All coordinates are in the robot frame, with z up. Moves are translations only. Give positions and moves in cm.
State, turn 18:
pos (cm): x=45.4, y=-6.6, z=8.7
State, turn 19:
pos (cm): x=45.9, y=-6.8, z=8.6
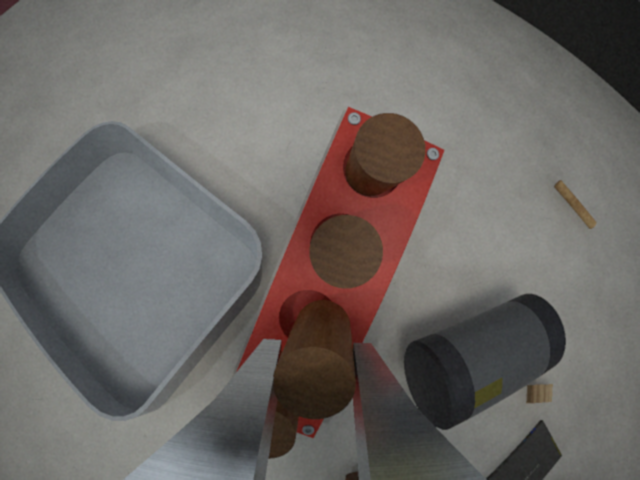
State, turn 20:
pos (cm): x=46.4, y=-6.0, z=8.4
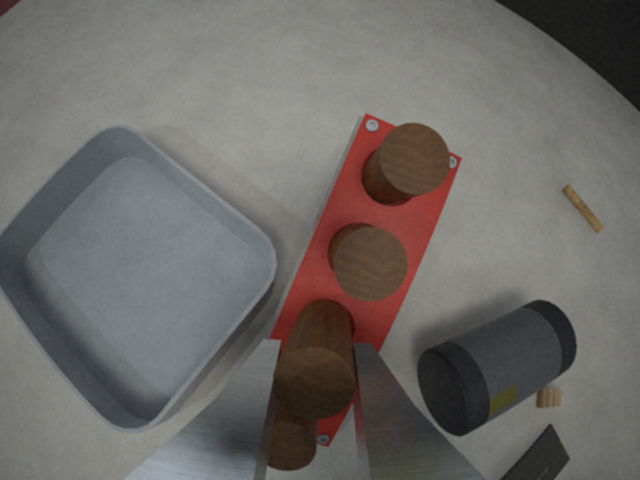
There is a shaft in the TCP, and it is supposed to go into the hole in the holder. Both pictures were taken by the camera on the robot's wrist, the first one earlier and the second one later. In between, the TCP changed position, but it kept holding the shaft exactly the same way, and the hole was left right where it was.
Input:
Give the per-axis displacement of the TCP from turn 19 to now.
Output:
x=0.5, y=0.8, z=-0.2
